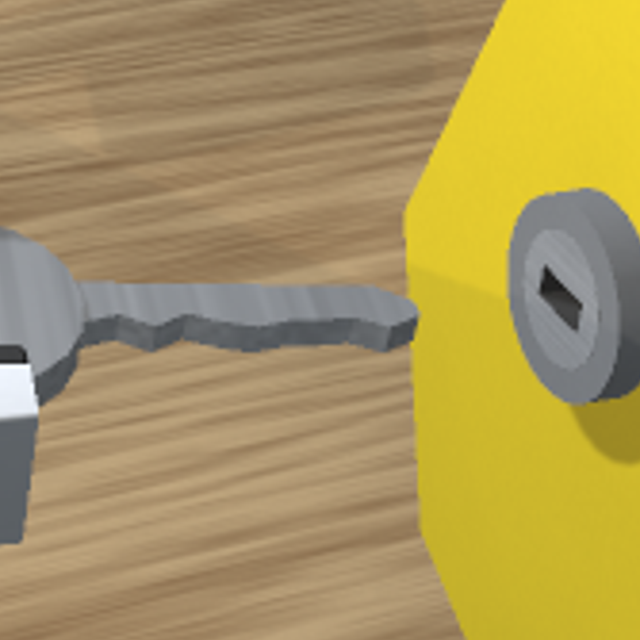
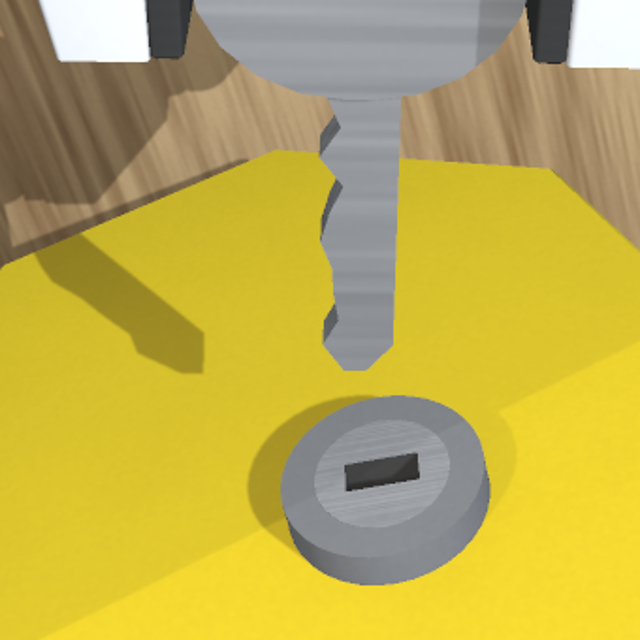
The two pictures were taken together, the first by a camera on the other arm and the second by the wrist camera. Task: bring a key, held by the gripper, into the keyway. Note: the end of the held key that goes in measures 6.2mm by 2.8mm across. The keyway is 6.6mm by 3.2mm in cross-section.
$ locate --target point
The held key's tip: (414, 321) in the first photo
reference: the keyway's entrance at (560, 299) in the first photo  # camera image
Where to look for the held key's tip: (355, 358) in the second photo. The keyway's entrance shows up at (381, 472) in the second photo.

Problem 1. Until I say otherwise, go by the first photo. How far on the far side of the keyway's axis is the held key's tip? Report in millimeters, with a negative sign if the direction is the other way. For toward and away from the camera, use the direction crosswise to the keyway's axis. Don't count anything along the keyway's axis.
0
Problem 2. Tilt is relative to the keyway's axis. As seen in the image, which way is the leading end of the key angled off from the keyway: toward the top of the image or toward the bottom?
bottom
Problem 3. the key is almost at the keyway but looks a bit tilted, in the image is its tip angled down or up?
its tip is angled down.
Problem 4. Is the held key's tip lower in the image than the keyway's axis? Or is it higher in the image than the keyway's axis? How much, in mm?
0 mm
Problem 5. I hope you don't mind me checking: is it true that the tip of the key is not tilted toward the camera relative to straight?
No
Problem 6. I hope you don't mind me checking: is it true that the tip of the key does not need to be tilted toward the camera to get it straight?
Yes
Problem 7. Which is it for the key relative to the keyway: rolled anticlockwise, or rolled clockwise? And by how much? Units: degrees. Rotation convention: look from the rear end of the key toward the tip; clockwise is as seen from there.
3 degrees clockwise
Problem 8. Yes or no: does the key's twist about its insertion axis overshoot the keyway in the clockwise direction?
Yes
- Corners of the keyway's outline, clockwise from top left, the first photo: (544, 263), (583, 304), (576, 335), (538, 294)
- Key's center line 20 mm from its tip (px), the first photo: (182, 318)
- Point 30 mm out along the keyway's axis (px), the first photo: (237, 350)
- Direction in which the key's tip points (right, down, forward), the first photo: [0.99, 0.01, 0.13]
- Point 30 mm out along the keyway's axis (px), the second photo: (317, 209)
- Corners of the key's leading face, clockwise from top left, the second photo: (344, 346), (366, 346), (366, 370), (343, 370)
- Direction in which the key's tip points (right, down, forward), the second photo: [-0.03, 0.83, 0.56]
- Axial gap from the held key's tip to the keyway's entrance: 14 mm
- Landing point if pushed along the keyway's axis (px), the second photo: (383, 472)
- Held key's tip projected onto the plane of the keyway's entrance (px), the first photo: (560, 298)
